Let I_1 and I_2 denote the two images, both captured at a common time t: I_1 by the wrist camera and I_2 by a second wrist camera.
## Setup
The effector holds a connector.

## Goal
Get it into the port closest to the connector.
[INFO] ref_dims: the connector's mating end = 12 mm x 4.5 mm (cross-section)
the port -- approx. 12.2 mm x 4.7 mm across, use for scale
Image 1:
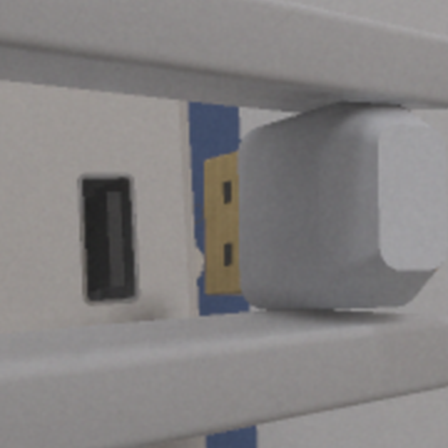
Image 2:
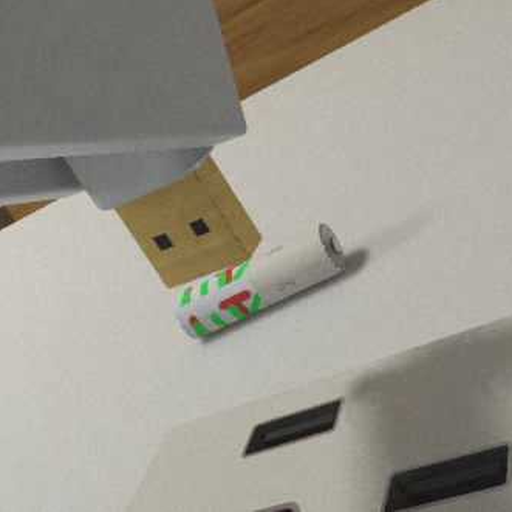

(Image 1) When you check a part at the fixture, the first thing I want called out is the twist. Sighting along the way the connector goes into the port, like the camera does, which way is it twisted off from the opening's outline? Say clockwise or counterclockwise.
clockwise
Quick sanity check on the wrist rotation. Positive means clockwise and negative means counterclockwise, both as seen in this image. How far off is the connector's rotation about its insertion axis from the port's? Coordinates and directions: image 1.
2.0°
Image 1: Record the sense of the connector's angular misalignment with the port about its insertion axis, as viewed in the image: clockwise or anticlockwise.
clockwise
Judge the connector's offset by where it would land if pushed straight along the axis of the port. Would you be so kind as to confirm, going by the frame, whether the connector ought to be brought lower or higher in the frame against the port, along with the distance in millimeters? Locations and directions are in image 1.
Higher, 2 mm
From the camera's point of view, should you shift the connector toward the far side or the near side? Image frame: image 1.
The near side
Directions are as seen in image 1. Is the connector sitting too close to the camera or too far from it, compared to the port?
Too far
